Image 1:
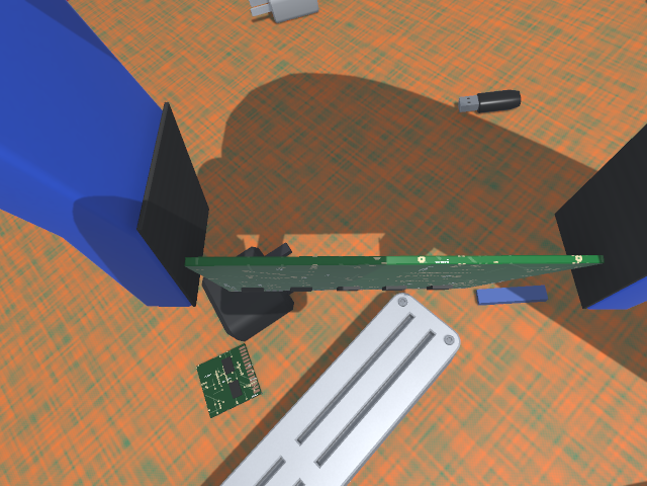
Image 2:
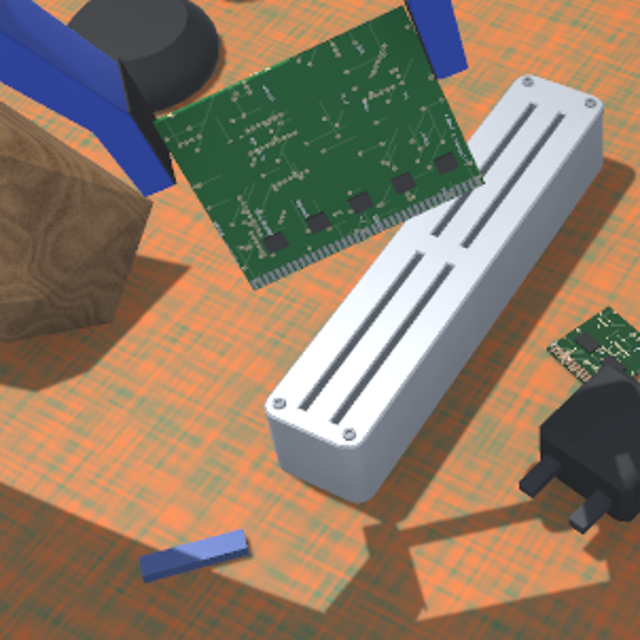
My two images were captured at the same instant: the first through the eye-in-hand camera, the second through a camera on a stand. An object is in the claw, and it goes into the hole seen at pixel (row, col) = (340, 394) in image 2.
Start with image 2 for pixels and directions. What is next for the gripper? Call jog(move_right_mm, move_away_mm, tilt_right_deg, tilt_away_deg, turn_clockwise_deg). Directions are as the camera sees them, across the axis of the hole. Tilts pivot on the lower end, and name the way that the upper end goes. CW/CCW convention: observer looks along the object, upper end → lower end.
jog(3.2, 18.1, 16, -14, -45)
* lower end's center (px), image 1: x=350, y=287
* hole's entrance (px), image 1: x=357, y=375
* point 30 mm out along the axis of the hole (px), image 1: x=349, y=365
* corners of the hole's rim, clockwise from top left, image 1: x=408, y=314, x=412, y=317, x=301, y=442, x=297, y=438
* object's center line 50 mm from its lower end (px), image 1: x=386, y=269
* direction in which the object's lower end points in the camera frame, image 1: [-0.09, 0.18, 0.98]
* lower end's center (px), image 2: x=369, y=236
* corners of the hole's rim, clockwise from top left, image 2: x=446, y=264, x=452, y=267, x=338, y=422, x=331, y=419
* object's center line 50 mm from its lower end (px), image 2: x=299, y=104
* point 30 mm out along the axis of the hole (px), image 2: x=386, y=283
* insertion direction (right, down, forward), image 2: [0.03, 0.64, 0.77]
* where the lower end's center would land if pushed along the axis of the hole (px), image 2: x=391, y=382
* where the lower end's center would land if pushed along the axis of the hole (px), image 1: x=367, y=337

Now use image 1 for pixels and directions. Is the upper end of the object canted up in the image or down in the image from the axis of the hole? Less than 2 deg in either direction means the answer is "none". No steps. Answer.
down

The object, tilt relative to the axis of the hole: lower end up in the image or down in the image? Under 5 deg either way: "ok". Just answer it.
up
